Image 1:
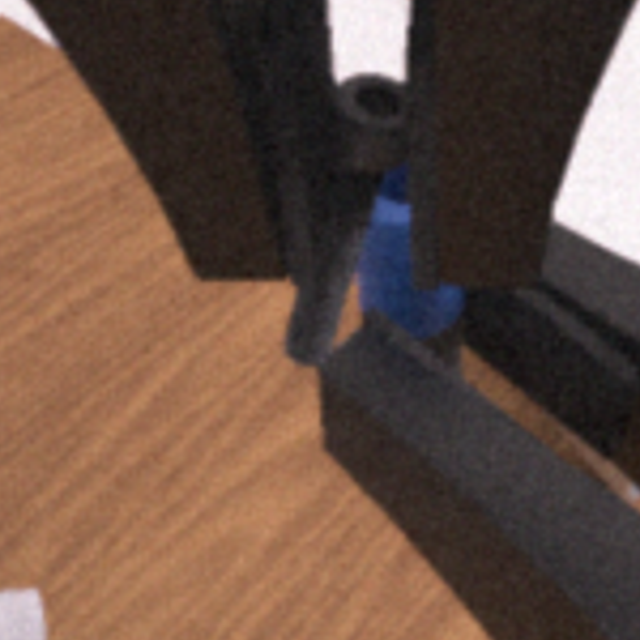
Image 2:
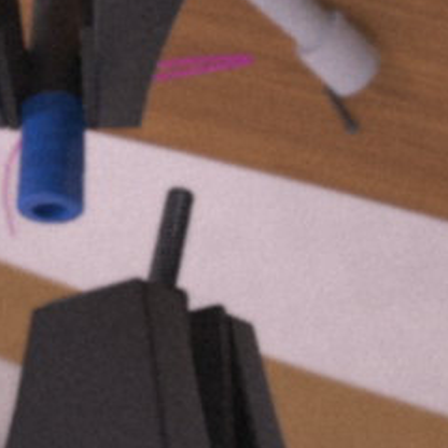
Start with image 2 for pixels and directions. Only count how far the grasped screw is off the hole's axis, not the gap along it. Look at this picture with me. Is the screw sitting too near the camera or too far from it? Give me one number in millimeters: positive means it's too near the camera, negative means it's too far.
+6.4 mm

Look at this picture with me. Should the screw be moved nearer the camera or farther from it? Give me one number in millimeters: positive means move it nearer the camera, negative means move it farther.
-6.4 mm

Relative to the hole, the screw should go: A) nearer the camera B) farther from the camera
B

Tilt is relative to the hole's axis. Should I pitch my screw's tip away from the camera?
No.

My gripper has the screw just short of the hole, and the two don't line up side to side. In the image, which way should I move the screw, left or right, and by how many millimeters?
Left, 18.2 mm

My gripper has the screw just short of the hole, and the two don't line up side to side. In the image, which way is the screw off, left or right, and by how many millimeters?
Right, 18.2 mm

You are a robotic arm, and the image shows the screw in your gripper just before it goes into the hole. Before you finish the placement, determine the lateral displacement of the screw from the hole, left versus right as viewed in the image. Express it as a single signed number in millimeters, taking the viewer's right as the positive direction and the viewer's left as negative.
+18.2 mm

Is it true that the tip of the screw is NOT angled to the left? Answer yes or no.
yes
